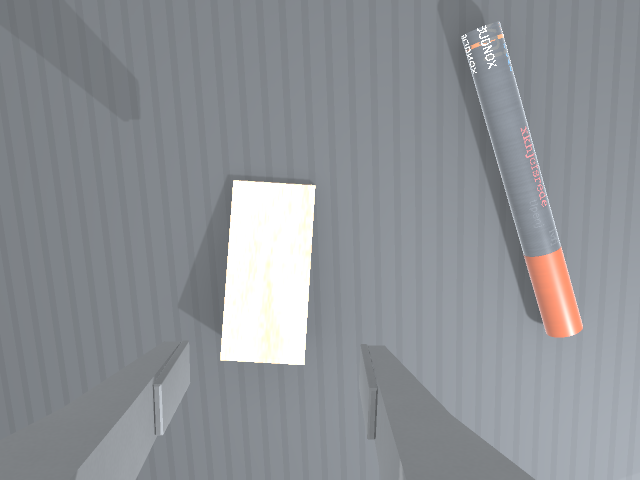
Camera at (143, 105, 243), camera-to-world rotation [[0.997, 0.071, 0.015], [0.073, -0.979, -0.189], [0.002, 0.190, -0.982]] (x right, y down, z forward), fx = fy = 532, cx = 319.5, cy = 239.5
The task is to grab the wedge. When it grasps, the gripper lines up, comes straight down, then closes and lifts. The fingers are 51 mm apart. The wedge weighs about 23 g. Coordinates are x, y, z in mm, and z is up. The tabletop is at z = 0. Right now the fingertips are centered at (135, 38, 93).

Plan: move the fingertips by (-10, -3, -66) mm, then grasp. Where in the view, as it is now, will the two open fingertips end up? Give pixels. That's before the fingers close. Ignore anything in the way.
(202, 301) and (322, 303)

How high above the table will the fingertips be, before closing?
27 mm

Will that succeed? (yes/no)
no

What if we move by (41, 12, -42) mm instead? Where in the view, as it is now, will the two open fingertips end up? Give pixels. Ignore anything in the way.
(325, 292) and (461, 295)

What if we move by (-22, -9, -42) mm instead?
(156, 334) and (290, 337)
